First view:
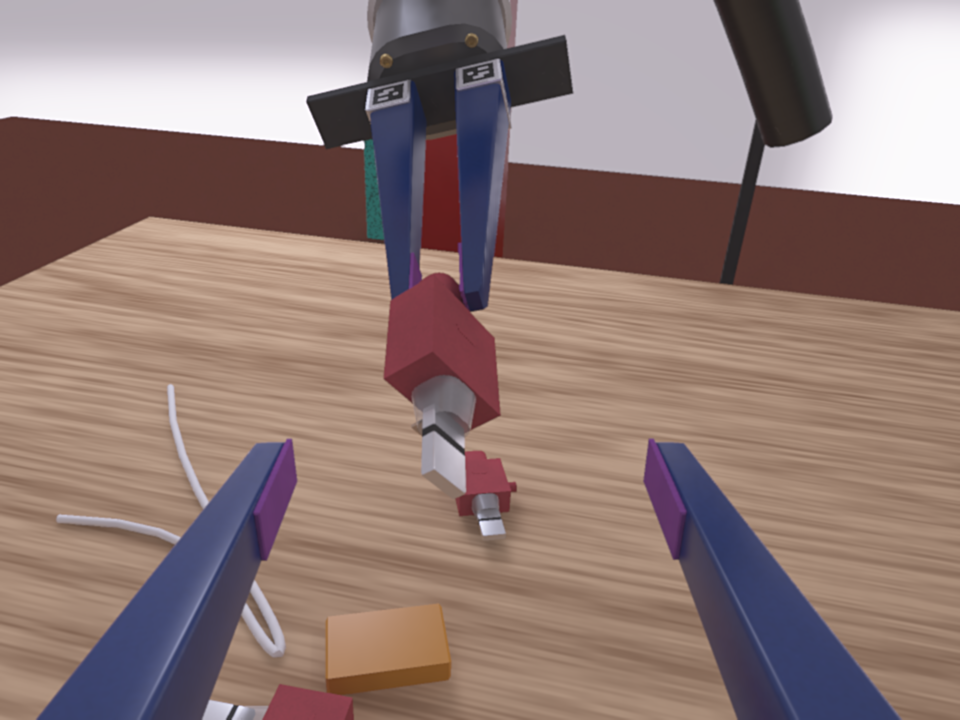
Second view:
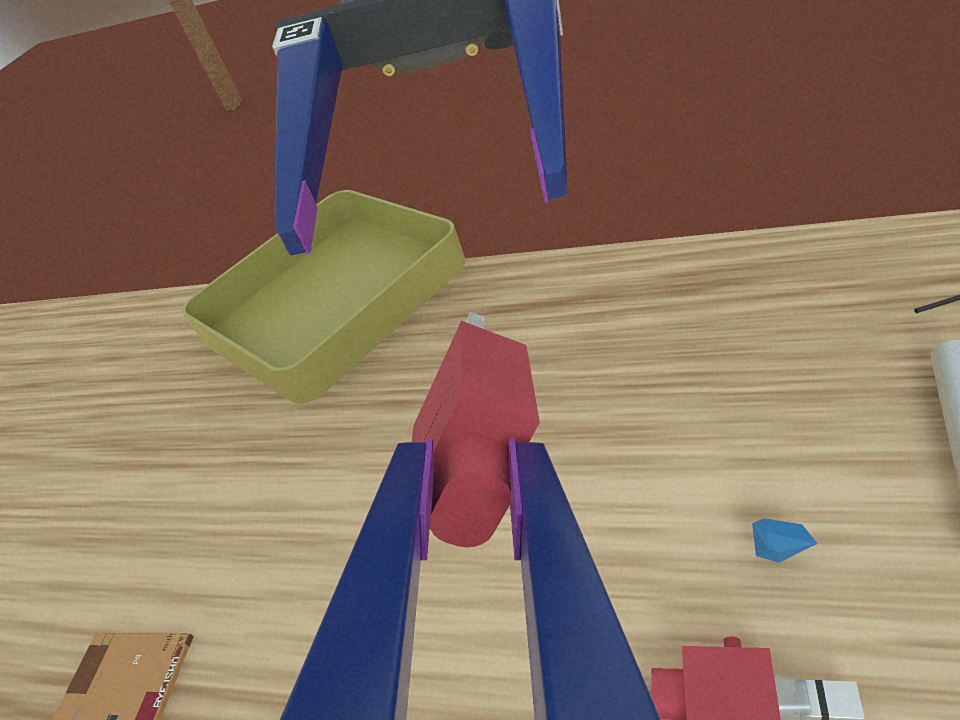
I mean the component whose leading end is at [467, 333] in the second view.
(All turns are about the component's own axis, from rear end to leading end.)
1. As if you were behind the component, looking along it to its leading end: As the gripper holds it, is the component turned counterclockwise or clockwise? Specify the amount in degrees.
clockwise, 23°
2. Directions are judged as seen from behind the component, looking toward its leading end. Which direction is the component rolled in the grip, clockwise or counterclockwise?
clockwise
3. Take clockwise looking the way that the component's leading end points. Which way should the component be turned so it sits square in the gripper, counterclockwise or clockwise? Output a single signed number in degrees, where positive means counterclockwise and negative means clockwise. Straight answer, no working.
23
